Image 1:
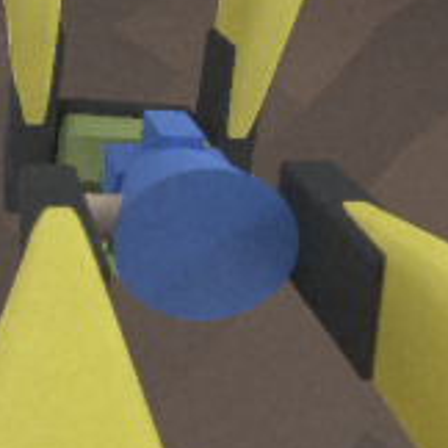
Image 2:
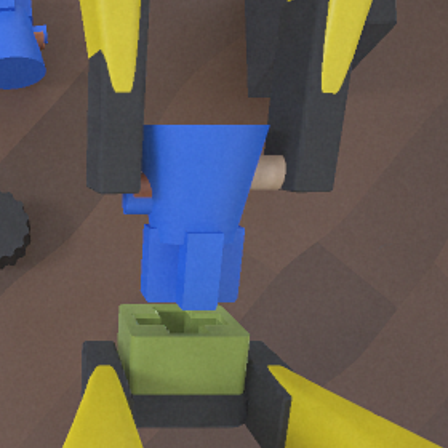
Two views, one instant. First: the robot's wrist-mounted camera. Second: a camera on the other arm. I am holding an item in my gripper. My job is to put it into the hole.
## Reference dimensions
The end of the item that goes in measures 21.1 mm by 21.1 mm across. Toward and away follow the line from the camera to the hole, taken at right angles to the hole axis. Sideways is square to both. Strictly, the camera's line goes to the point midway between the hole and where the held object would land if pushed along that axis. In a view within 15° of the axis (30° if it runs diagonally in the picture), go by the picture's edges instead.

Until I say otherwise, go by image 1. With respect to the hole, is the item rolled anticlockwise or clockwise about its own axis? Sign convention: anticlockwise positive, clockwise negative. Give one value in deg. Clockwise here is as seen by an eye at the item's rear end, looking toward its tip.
1
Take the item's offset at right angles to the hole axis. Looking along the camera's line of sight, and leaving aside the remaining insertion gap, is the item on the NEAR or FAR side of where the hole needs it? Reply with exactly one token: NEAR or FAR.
NEAR
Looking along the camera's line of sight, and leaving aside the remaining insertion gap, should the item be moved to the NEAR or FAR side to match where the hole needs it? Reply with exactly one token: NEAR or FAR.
FAR
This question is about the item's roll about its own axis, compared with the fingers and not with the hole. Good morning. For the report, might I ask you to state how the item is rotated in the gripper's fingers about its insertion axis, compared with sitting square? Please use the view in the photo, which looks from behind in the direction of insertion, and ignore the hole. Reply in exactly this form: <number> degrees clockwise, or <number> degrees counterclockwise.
3 degrees clockwise
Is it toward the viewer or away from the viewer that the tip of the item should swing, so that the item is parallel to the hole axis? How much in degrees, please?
0 degrees
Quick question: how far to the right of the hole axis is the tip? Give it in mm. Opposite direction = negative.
7.9
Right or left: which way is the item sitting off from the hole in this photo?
right
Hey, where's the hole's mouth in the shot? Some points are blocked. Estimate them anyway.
(133, 208)
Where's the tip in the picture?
(157, 163)
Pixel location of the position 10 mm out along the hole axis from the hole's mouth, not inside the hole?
(142, 227)
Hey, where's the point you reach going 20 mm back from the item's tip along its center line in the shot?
(180, 202)
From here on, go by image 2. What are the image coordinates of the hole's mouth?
(179, 319)
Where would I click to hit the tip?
(187, 298)
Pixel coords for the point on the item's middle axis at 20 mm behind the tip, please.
(194, 212)
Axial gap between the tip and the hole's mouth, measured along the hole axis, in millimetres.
9.1 mm
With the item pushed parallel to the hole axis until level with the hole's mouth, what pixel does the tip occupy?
(184, 334)
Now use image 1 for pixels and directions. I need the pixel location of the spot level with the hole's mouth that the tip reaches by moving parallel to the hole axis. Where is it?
(148, 148)
